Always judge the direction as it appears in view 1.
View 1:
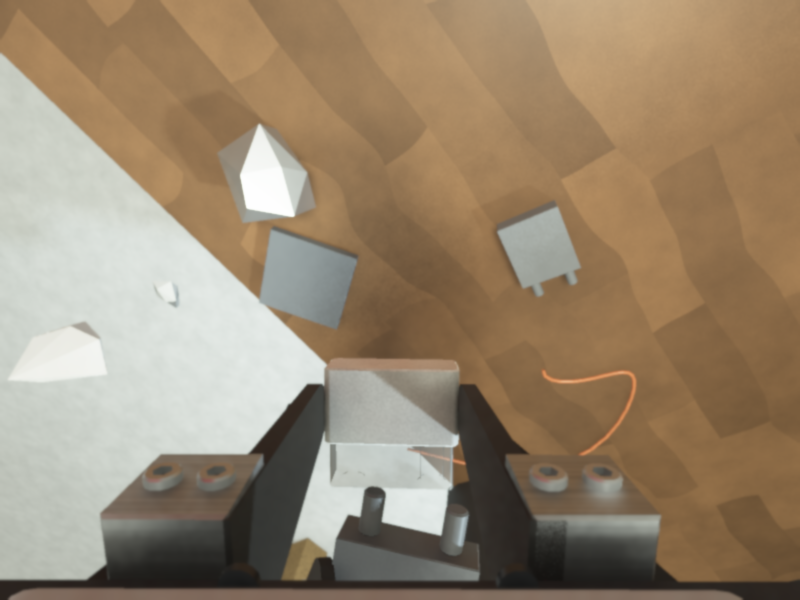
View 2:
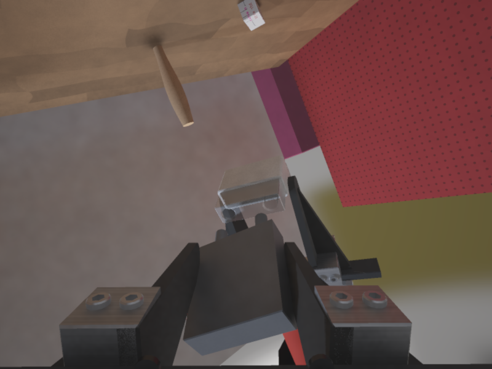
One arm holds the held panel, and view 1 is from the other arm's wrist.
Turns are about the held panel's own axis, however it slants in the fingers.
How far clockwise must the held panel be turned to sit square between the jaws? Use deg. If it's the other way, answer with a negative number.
-27
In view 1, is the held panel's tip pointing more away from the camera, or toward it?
toward
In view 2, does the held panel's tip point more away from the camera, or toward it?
away
